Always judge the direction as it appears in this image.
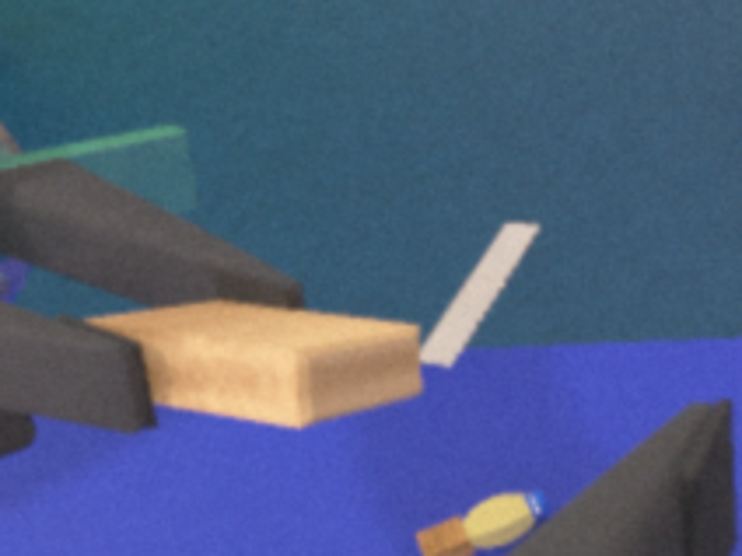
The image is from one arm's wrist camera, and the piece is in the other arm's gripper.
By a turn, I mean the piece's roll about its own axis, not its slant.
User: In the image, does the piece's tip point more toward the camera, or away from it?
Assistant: Toward

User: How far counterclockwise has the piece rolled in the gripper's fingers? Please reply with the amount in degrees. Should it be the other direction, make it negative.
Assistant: -11
